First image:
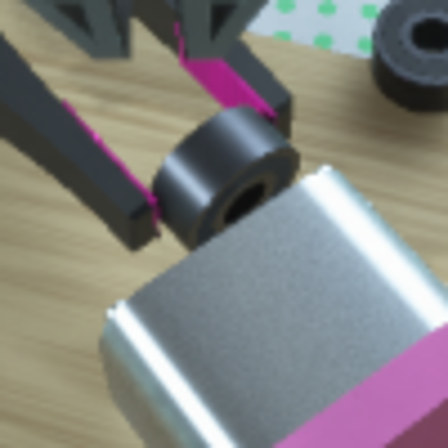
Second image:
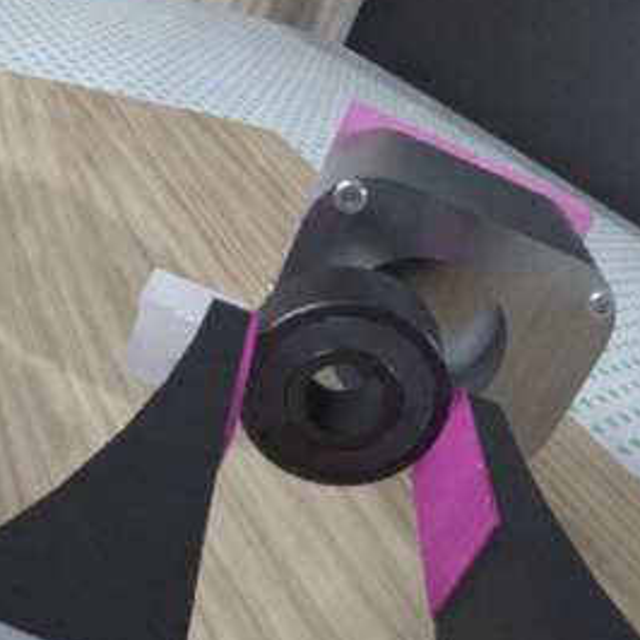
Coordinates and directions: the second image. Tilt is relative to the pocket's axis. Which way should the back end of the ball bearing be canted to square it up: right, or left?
It should be canted left.
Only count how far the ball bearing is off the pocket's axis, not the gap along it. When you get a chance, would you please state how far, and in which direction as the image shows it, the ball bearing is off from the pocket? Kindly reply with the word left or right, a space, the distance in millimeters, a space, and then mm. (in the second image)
left 11.8 mm
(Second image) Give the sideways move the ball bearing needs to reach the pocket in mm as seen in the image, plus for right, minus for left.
+11.8 mm
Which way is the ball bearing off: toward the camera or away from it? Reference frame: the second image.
Toward the camera, 4.1 mm.
